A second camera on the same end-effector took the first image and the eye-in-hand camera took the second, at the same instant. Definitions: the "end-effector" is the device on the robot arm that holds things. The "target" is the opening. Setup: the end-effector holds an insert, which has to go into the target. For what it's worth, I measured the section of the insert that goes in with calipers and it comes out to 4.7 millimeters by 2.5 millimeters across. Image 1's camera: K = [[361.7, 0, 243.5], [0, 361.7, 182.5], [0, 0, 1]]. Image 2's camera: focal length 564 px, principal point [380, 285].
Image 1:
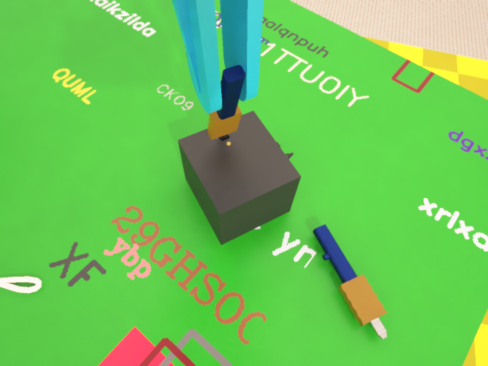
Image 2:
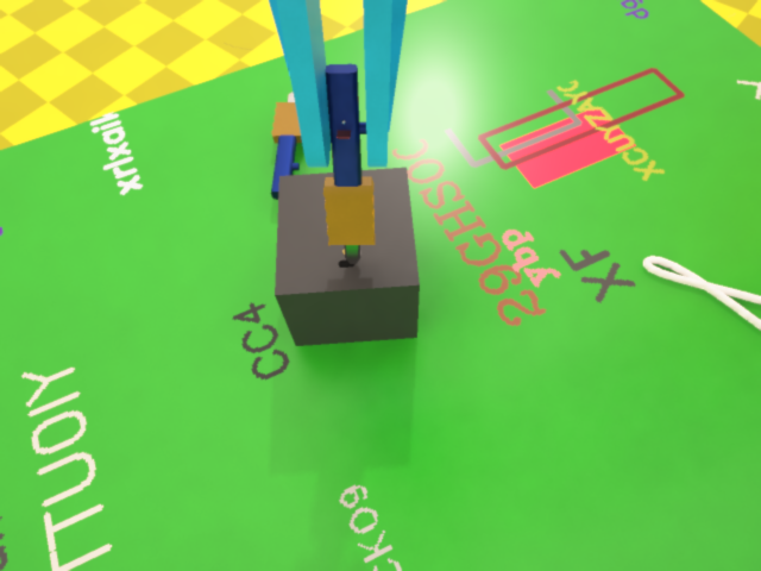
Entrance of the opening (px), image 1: [224, 137]
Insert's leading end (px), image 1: [220, 137]
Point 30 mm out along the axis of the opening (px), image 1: [224, 93]
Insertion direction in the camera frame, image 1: [-0.04, 0.51, 0.86]
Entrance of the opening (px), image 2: [346, 263]
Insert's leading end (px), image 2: [353, 262]
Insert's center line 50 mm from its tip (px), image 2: [343, 101]
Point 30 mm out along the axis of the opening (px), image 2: [335, 200]
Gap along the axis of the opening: 1 mm
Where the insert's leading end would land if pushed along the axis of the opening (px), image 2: [353, 264]
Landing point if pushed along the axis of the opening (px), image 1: [220, 138]
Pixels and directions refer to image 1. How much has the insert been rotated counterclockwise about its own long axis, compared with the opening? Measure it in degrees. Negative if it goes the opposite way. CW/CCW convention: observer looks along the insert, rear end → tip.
-3
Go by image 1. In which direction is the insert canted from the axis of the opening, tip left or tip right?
Left
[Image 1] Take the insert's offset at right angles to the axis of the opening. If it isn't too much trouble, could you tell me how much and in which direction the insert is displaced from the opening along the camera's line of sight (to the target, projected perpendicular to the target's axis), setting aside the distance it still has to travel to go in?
1 mm toward the camera
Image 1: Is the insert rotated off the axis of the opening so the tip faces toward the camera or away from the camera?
Away
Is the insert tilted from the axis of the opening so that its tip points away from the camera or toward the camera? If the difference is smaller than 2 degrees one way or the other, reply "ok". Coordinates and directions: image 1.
Away
